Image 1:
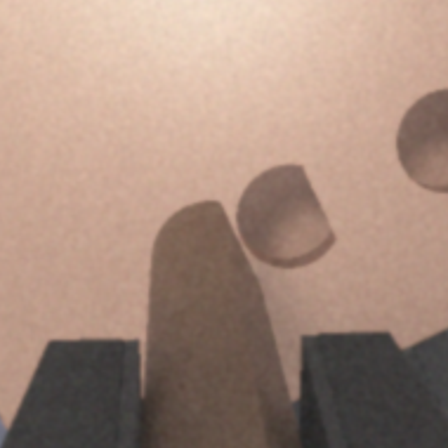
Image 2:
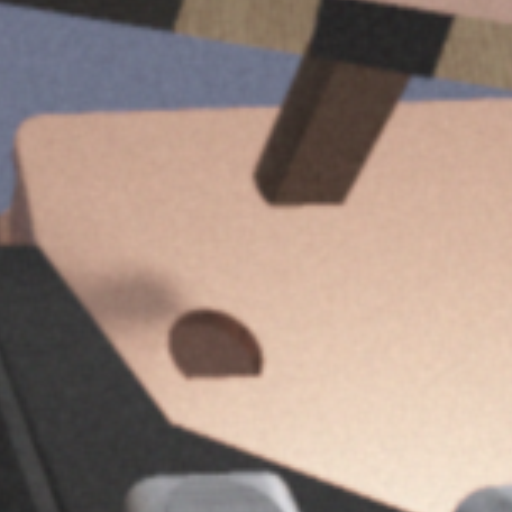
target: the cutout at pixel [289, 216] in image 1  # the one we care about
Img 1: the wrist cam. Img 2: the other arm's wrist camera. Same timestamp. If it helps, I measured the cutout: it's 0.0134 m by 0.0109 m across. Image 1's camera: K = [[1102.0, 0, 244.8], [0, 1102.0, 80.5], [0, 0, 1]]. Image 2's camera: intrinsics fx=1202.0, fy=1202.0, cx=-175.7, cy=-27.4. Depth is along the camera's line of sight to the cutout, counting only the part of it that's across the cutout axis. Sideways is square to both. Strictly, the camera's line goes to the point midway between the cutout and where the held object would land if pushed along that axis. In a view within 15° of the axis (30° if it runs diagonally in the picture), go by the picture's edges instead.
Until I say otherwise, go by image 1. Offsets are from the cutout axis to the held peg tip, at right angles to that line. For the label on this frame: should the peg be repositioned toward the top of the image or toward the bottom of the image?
Bottom
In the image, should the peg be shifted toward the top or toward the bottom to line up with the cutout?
Toward the bottom
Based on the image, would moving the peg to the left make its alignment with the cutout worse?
Yes
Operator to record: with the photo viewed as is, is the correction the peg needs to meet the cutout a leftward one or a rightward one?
Rightward
